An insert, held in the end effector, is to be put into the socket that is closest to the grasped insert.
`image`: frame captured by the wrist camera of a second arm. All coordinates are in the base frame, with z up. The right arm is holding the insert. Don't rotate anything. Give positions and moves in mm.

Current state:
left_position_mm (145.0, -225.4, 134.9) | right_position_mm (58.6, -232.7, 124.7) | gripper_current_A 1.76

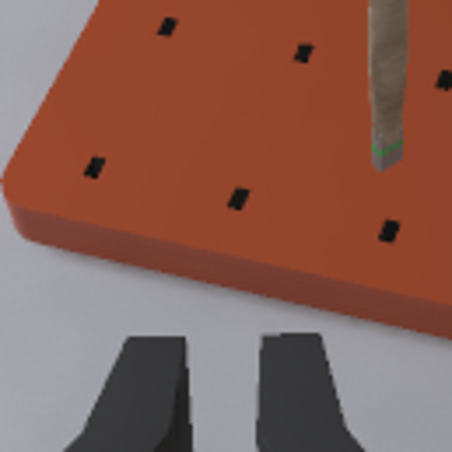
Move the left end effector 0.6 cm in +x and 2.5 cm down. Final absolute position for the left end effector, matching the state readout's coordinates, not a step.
(151.0, -225.4, 109.9)

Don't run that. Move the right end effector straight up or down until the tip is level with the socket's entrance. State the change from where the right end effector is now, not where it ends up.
(0.0, 0.0, -20.3)
